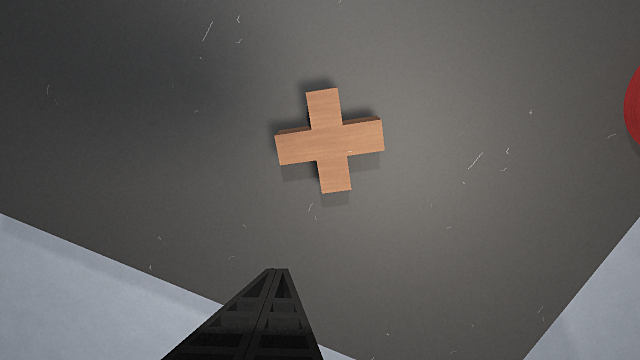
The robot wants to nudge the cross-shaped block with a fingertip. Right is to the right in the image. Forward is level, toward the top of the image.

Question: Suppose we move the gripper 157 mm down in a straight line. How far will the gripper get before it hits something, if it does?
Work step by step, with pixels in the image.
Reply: Path of the gripper's tip: [277, 280] to [311, 164]
Height above the table: 172 mm to 16 mm
After 148 mm, a finger hits the cross-shaped block at [303, 161].
Answer: About 148 mm
